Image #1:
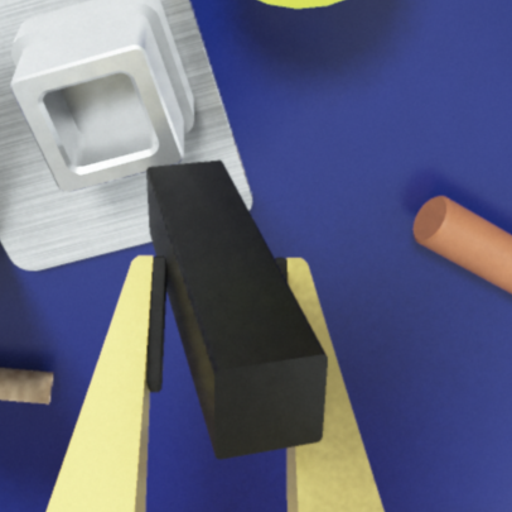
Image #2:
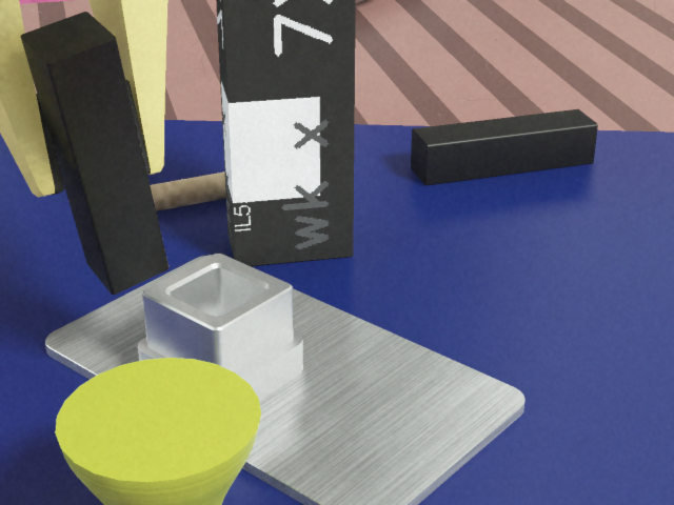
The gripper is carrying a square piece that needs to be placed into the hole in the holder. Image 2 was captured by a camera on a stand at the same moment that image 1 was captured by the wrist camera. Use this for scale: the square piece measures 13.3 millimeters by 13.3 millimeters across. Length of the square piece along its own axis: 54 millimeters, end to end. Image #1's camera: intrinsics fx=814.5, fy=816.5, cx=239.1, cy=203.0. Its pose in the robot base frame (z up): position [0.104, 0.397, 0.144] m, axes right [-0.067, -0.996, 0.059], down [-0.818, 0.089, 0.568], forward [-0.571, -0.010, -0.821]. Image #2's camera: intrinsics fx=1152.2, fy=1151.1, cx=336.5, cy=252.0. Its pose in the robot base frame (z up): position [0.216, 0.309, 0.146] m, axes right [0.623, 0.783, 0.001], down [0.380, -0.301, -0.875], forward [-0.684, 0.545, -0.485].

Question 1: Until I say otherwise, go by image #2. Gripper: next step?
Swing the square piece's back end 6° right and 11° farther from the camera, pivoting on its tip. Twist it 17° counterclockwise, as seen from its back end. Move the square piece 18.0 mm right and 5.6 mm closer to the camera. Then guide it straight in.
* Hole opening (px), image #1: (99, 124)
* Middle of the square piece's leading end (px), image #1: (186, 198)
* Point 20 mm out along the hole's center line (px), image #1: (88, 190)
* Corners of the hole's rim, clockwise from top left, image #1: (38, 96), (127, 72), (157, 149), (73, 172)
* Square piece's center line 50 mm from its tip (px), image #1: (261, 384)
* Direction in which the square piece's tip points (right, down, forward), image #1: [-0.24, -0.45, 0.86]
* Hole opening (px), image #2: (217, 288)
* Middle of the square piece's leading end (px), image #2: (127, 265)
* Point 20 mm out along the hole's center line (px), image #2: (212, 202)
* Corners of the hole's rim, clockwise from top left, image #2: (165, 290), (217, 263), (268, 286), (217, 315)
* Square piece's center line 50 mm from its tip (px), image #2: (73, 57)
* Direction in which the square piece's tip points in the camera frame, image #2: [0.08, 0.76, 0.65]
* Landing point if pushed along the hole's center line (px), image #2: (129, 282)
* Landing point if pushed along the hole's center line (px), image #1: (185, 185)
